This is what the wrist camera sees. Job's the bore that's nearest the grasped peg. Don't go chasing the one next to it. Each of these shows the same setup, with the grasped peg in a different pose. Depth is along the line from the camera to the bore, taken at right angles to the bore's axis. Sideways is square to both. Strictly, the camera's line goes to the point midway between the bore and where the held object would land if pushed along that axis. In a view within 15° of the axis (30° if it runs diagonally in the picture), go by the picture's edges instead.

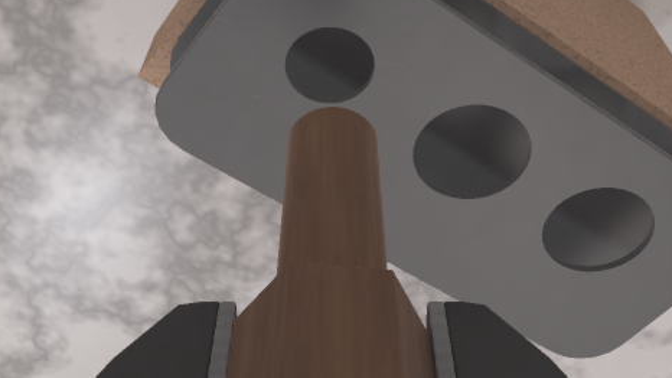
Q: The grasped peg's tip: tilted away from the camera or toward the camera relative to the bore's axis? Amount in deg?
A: 0°
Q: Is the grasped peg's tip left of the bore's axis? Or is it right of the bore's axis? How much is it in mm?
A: right, 0.6 mm
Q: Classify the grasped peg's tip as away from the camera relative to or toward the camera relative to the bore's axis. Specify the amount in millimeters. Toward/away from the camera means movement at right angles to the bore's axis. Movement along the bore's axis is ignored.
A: away, 0.7 mm
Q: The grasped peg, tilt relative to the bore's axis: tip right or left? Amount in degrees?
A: 0°
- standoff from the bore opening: 22.3 mm

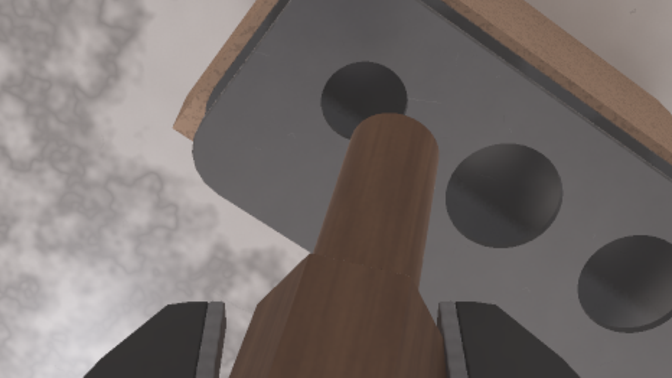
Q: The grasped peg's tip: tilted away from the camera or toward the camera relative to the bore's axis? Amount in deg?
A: toward, 8°
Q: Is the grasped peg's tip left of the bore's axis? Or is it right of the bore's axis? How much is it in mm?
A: right, 4.8 mm
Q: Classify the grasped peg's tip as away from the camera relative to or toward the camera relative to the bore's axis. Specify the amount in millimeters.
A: toward, 2.4 mm
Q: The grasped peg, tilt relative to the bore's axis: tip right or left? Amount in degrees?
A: right, 14°
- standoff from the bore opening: 25.4 mm

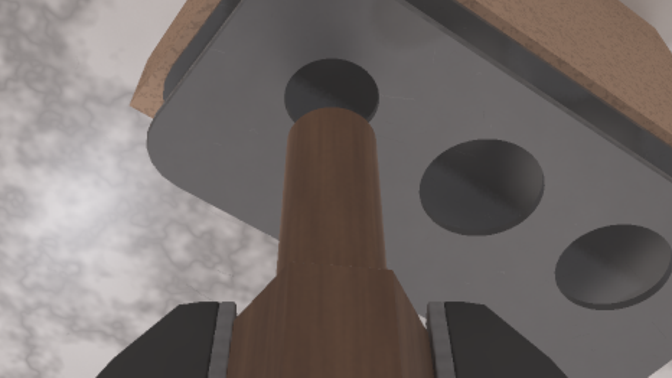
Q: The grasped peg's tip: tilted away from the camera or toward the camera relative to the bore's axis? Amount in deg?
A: 0°
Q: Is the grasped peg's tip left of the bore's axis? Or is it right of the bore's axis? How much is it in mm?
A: 0.0 mm
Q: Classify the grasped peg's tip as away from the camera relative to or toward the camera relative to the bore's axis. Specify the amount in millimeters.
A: 0.0 mm
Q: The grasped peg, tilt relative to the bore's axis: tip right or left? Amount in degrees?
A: 0°
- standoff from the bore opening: 11.9 mm

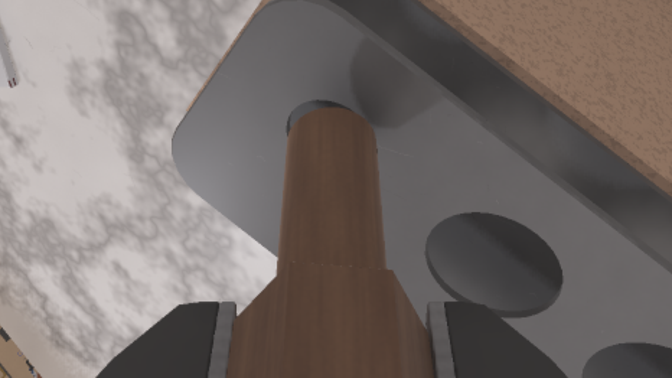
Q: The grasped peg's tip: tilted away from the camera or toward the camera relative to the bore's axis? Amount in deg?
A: away, 10°
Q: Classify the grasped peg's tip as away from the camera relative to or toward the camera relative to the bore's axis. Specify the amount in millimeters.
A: toward, 5.4 mm
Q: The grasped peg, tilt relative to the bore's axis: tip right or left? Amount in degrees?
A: left, 19°
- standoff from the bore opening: 5.0 mm

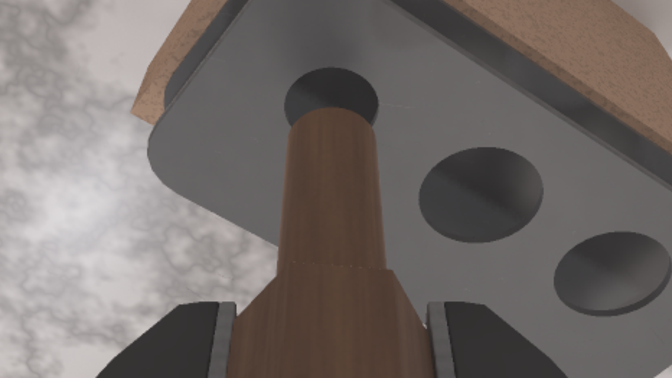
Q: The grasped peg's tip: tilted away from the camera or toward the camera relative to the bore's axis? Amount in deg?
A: 0°
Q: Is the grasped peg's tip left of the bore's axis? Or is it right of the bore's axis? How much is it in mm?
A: 0.0 mm
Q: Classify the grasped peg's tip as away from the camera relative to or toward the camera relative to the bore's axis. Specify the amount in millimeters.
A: toward, 1.9 mm
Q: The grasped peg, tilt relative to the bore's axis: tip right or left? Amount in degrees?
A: 0°
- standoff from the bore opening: 11.8 mm

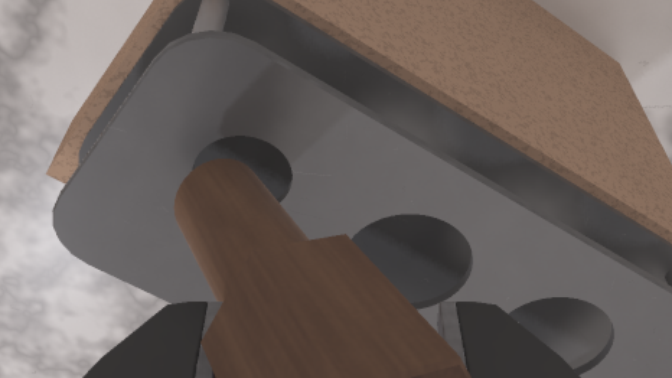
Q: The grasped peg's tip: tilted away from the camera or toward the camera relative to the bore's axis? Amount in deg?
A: away, 21°
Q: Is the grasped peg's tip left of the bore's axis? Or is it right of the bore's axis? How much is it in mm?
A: left, 4.0 mm
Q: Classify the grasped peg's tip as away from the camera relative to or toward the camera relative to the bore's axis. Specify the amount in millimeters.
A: away, 2.0 mm
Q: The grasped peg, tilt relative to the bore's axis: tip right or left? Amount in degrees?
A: left, 20°
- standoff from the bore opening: 4.1 mm
